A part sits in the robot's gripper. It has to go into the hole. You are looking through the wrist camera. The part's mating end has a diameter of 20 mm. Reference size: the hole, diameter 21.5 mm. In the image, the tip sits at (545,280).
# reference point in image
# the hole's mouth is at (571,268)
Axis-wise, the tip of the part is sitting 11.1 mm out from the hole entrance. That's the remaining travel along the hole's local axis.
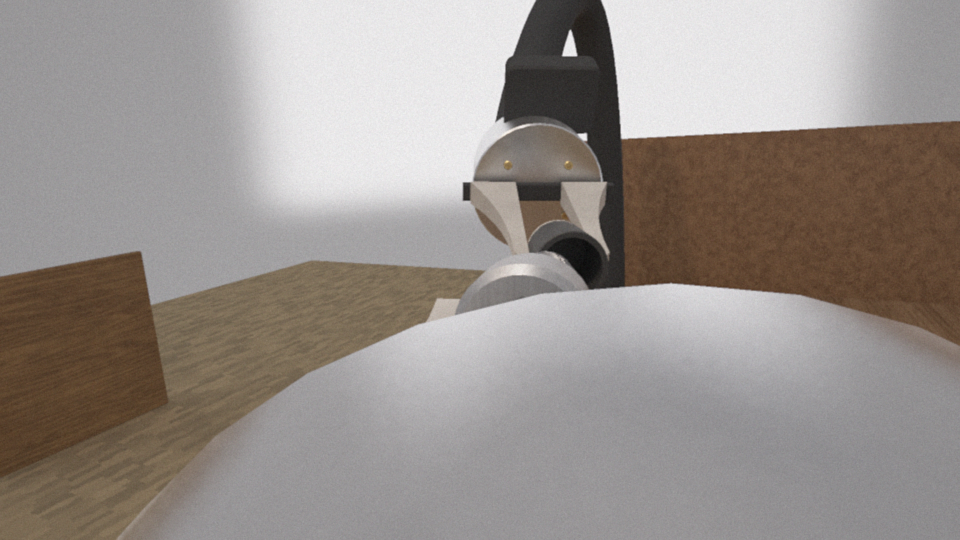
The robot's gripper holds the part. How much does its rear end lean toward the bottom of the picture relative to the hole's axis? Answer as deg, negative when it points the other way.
-1
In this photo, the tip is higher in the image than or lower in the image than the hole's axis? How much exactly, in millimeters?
Lower, 2.0 mm
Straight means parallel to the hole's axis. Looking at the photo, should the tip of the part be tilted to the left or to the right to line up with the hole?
To the left.
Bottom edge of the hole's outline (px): (570,297)
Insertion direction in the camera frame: [0.00, -0.19, 0.98]
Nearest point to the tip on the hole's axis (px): (577,274)
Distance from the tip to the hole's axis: 10.4 mm
